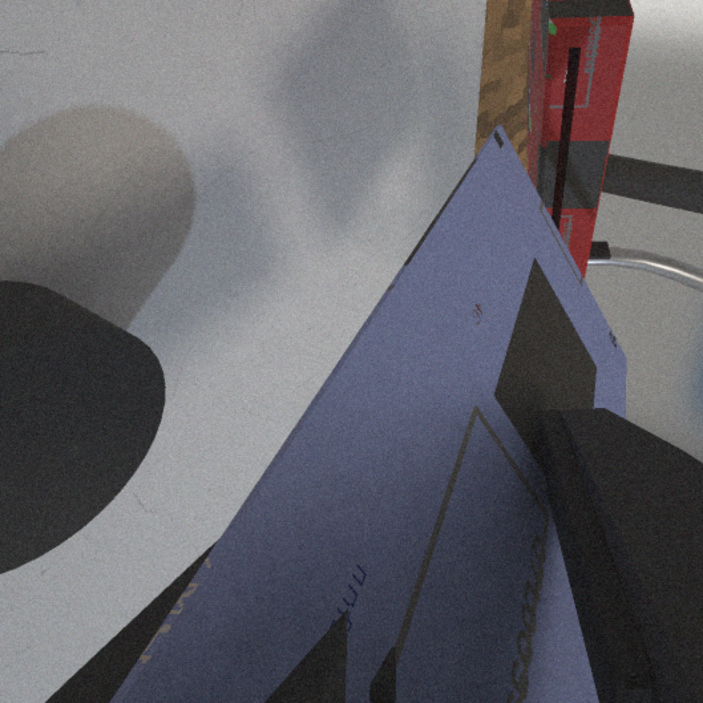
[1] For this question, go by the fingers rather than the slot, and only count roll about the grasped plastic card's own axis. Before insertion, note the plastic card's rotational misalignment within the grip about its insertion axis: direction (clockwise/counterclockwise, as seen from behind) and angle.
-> Counterclockwise, 26°
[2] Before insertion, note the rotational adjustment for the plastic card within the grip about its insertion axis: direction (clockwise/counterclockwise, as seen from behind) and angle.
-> Clockwise, 26°
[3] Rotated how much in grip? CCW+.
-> +26°
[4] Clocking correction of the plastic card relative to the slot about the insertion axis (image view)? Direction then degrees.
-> CW 31 deg
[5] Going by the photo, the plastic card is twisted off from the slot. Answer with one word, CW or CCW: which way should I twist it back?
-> CW
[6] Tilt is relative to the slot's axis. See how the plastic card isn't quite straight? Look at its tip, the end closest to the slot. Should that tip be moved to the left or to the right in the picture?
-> Left
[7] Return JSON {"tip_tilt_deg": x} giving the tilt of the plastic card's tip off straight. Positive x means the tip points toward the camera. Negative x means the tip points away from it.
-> {"tip_tilt_deg": -19}
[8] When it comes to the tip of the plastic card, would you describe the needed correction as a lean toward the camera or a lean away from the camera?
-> Toward
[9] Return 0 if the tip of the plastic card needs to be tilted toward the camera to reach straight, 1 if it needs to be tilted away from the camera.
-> 0
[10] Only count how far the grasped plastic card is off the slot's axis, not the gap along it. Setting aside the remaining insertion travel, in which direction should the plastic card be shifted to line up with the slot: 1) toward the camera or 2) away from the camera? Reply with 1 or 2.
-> 1
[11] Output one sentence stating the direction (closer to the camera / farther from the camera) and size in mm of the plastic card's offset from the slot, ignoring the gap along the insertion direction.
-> The plastic card is 3.5 mm farther from the camera.
